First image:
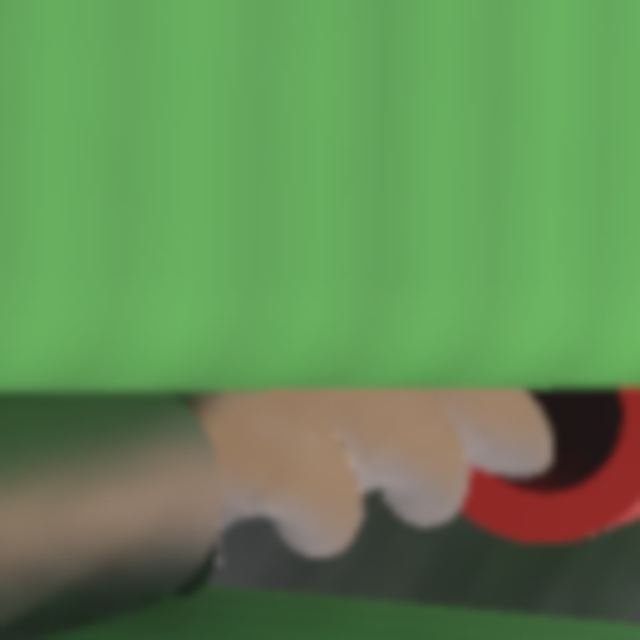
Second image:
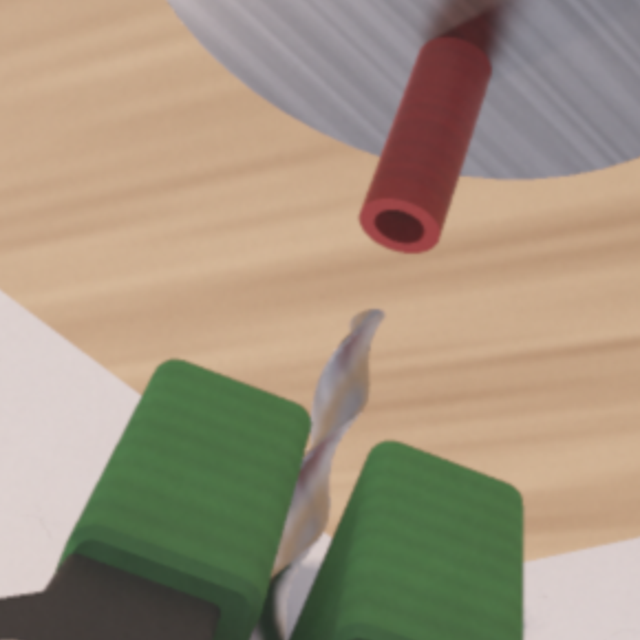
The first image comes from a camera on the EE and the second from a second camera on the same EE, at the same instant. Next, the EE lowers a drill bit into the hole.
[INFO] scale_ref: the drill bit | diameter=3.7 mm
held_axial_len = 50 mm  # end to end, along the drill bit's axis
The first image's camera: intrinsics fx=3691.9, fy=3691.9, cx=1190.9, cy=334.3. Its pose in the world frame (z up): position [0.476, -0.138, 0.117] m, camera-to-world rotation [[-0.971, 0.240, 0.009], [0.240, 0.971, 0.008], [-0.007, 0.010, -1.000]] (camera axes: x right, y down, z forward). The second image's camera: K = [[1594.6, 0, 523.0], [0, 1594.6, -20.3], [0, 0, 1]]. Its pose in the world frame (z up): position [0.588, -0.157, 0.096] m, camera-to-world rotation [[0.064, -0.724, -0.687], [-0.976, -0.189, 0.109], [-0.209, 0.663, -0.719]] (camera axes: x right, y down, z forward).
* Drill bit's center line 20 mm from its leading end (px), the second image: [277, 582]
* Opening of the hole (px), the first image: [545, 415]
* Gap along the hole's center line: 8 mm
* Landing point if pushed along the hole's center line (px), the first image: [545, 415]
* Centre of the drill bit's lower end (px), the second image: [367, 319]
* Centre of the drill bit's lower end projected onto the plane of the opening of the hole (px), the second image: [399, 226]
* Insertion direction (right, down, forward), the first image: [0.01, -0.01, 1.00]
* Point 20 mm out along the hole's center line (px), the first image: [358, 447]
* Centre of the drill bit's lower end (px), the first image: [477, 427]
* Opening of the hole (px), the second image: [399, 226]
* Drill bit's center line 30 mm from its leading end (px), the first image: [60, 500]
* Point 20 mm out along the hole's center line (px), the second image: [318, 462]
